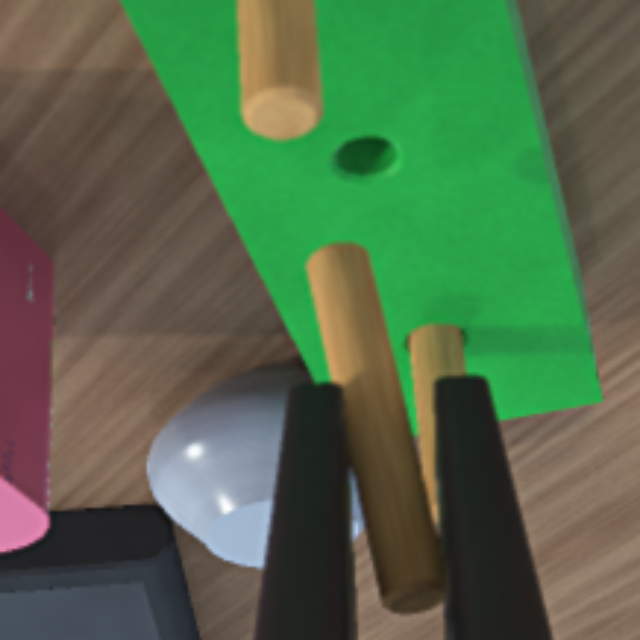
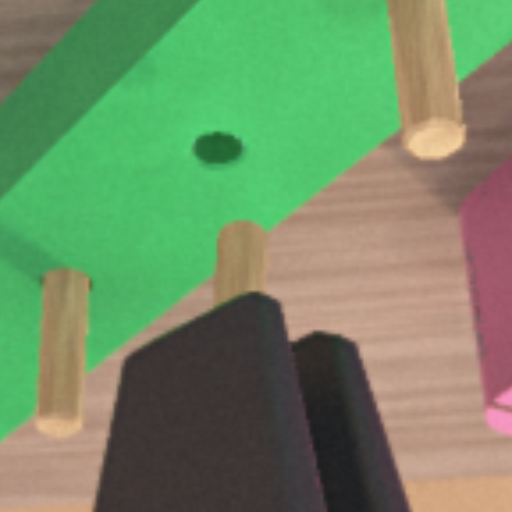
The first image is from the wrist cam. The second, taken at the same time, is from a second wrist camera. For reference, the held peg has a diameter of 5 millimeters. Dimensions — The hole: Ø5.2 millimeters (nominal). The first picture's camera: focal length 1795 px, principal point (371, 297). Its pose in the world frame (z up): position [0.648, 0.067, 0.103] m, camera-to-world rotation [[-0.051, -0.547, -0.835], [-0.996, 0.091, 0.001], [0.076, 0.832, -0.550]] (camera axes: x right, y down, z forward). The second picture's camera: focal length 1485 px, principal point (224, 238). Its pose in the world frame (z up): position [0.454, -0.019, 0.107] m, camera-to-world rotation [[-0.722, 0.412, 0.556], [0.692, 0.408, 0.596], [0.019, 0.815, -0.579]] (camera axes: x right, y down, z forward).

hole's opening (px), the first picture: (366, 160)
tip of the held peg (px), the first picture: (337, 256)
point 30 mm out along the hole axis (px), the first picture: (397, 491)
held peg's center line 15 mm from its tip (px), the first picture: (375, 422)
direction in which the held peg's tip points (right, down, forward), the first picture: [-0.20, -0.83, 0.53]
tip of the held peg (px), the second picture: (243, 234)
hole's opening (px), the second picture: (217, 151)
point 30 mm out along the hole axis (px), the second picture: (223, 416)
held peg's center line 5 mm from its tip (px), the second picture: (241, 273)
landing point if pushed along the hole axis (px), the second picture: (241, 162)
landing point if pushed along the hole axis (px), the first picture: (329, 166)
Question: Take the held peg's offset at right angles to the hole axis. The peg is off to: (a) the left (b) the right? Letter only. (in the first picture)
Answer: a
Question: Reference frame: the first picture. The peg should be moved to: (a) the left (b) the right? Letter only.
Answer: b
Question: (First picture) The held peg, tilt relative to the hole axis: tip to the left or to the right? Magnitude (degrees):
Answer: 7° left
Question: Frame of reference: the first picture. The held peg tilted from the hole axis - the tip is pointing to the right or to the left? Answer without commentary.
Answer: left
